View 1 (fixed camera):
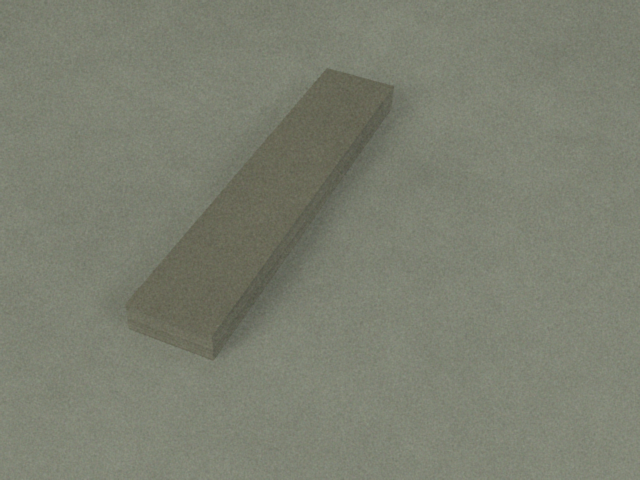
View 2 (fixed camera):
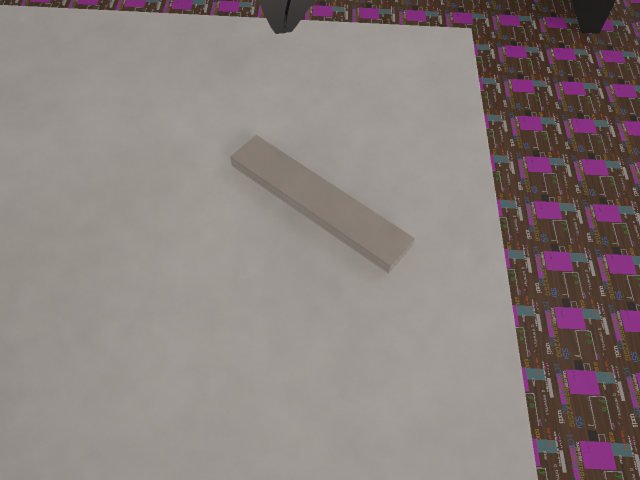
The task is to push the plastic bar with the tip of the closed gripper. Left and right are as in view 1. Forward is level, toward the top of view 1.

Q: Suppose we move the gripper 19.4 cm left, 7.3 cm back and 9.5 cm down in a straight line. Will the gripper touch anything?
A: No
